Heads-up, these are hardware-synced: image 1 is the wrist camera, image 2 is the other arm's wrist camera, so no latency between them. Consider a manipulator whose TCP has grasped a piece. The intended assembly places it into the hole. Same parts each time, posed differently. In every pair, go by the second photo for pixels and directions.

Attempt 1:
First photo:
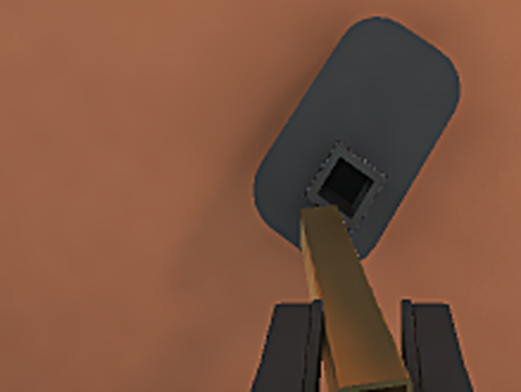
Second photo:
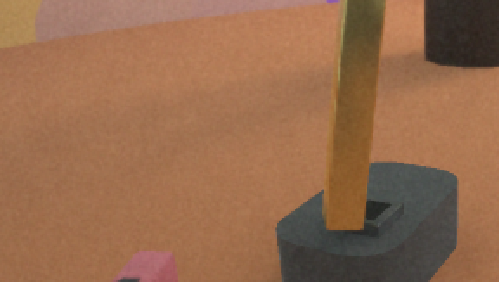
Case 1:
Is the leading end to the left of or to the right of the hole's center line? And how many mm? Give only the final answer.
6 mm left
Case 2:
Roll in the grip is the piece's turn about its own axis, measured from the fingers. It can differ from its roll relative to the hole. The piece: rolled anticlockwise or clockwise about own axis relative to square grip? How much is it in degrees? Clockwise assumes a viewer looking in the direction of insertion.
4 deg anticlockwise
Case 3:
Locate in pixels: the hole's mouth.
[365, 208]
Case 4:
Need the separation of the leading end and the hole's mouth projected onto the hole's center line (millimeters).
1

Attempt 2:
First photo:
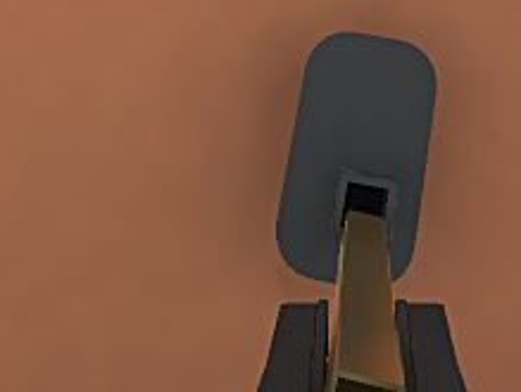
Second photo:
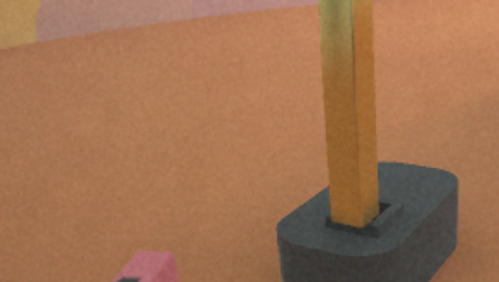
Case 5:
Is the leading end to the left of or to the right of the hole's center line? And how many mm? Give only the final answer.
3 mm left
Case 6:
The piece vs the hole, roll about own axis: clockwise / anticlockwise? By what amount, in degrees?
2 deg clockwise
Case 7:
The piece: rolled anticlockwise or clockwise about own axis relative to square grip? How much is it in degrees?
12 deg clockwise
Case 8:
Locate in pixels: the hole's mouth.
[365, 208]
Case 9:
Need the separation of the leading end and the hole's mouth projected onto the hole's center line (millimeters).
0

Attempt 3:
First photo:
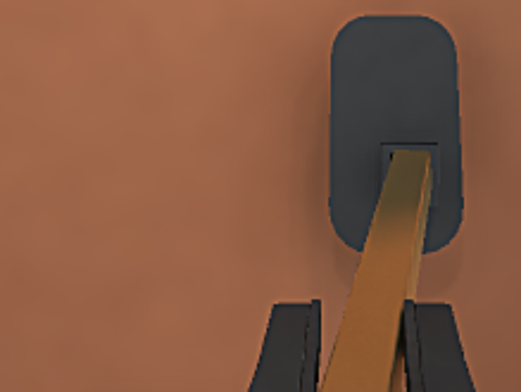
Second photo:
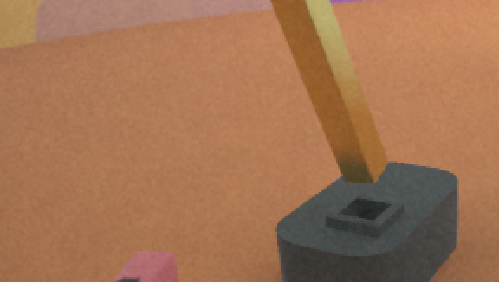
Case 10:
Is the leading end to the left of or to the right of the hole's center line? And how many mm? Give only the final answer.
1 mm right
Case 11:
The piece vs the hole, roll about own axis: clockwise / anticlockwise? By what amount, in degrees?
0 deg
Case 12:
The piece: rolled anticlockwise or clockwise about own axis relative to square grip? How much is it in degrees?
1 deg anticlockwise
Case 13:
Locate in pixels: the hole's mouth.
[365, 208]
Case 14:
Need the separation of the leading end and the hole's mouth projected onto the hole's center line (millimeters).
11

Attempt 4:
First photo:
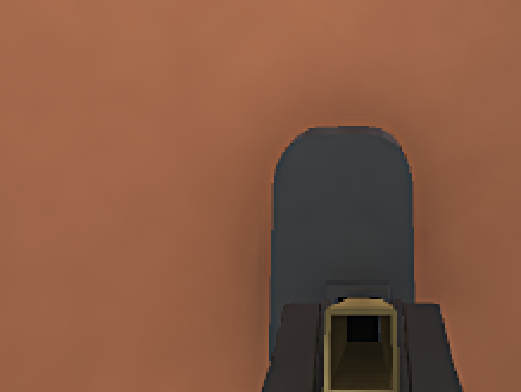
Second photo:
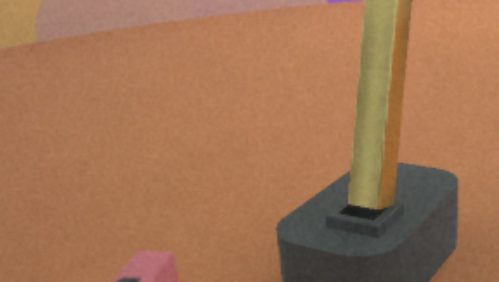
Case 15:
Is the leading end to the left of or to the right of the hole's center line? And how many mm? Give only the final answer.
2 mm right
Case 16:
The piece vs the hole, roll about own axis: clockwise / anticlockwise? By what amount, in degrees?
0 deg
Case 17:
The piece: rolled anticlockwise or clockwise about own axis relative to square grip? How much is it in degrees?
0 deg
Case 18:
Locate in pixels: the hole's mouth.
[365, 208]
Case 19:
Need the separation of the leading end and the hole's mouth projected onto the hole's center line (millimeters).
1

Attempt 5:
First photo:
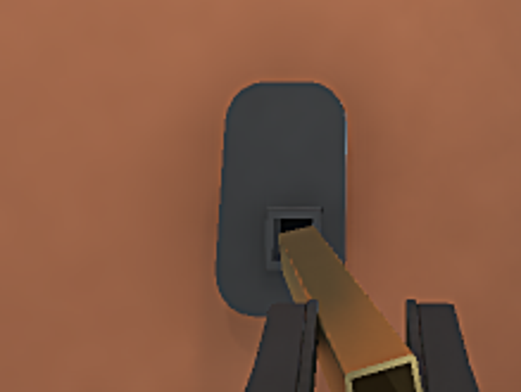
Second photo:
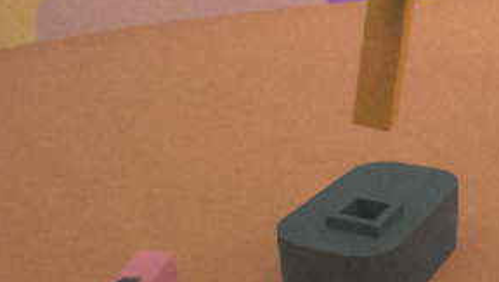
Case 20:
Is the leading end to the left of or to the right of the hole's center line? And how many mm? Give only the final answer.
4 mm right
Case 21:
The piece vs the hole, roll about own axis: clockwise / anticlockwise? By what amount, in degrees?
11 deg anticlockwise
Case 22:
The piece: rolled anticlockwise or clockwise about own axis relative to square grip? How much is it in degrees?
11 deg anticlockwise
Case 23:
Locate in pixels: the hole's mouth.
[365, 208]
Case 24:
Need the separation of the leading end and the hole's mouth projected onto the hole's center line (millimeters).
27

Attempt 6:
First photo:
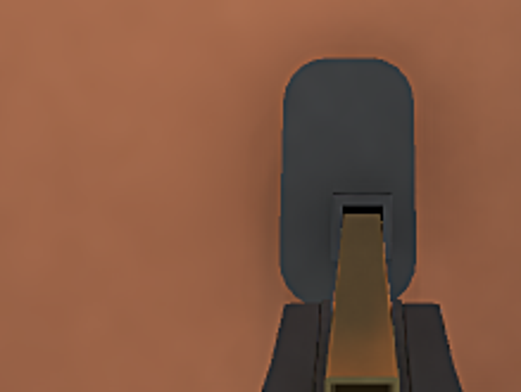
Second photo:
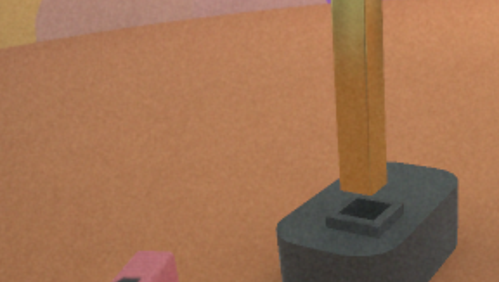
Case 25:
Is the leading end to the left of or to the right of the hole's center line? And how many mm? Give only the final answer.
0 mm
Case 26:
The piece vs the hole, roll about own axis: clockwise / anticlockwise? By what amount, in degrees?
0 deg
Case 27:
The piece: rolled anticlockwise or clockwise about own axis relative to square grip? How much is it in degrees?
0 deg
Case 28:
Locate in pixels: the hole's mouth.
[365, 208]
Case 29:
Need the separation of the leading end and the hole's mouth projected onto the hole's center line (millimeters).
7
